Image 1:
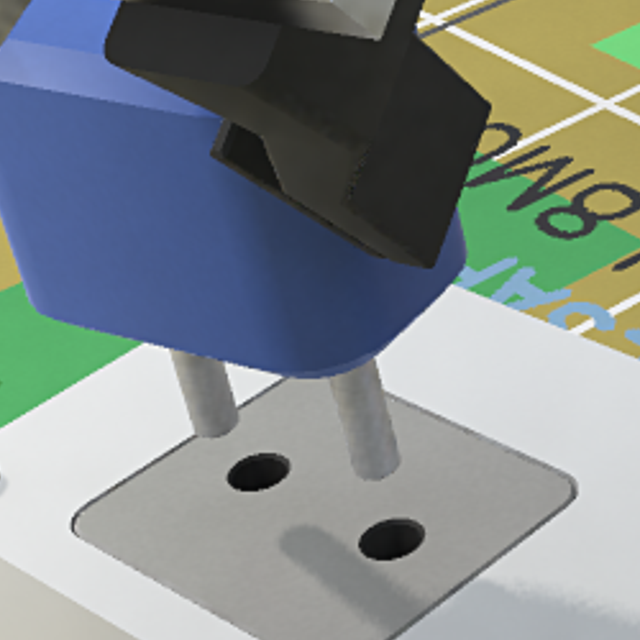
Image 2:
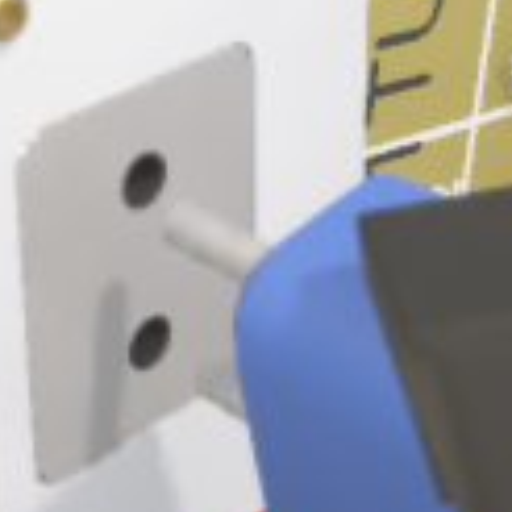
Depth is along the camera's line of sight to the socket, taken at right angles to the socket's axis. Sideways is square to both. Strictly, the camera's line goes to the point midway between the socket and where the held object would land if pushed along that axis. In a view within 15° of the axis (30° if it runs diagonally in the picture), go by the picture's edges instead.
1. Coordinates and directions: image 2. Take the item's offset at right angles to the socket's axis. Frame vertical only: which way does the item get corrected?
Toward the top
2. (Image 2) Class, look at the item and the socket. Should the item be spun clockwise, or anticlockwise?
clockwise
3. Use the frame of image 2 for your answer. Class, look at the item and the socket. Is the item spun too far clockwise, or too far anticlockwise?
anticlockwise
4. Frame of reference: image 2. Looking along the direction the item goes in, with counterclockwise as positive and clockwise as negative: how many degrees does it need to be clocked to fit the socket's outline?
-11°
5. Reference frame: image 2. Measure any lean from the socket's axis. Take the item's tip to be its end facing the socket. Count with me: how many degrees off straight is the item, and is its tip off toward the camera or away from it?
2 degrees, away from the camera.
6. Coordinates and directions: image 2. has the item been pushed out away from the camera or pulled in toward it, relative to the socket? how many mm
pulled in toward the camera, 1.1 mm
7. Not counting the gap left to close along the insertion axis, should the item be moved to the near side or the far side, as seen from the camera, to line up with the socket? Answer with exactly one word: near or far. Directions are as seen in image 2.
far
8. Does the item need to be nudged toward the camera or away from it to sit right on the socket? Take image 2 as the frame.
Away from it
